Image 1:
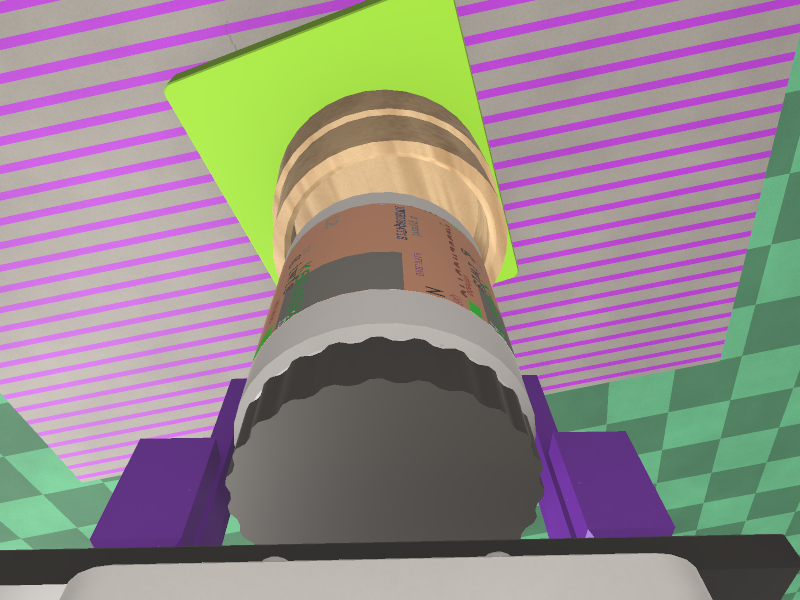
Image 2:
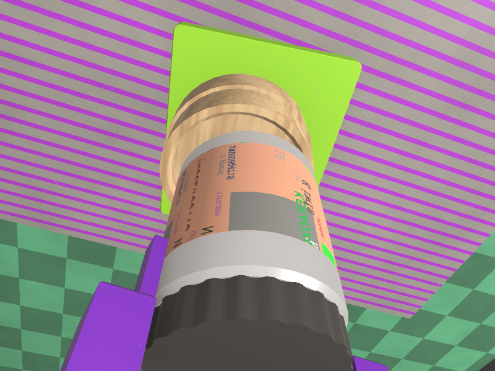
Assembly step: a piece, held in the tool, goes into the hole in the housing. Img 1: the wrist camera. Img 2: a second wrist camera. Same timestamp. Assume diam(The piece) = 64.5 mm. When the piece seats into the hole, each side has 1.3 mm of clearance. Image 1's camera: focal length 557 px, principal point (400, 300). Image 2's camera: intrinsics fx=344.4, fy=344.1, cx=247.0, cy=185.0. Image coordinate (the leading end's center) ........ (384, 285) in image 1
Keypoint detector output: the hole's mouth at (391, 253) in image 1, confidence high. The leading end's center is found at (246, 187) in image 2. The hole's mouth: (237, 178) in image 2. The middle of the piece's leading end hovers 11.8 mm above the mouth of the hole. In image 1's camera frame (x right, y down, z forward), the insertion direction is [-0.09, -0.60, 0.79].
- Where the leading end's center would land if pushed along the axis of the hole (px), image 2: (246, 174)

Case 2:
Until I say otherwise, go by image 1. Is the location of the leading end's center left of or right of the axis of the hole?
Left

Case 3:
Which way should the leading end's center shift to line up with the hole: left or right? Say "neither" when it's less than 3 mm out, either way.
Right
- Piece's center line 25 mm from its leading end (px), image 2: (246, 225)
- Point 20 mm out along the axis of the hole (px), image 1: (397, 288)
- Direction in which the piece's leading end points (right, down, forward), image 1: [-0.03, -0.52, 0.85]

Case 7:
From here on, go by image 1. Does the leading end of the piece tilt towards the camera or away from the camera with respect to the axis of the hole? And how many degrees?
6.1 degrees away

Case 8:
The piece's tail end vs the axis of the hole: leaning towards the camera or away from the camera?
Towards
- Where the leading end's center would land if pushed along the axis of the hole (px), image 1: (382, 264)

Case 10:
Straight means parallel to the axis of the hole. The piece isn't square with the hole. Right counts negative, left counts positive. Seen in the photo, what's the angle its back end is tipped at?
3.0°

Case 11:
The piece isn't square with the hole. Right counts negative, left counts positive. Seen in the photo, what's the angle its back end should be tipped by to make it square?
-3.0°
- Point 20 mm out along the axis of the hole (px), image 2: (235, 200)

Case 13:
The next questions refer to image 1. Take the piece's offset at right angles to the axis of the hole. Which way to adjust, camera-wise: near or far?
Near.
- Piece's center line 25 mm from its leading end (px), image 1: (384, 328)
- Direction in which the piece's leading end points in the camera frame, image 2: [0.00, -0.64, 0.77]

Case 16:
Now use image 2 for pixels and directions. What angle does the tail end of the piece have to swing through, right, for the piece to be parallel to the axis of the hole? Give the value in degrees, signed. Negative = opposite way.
-0.5
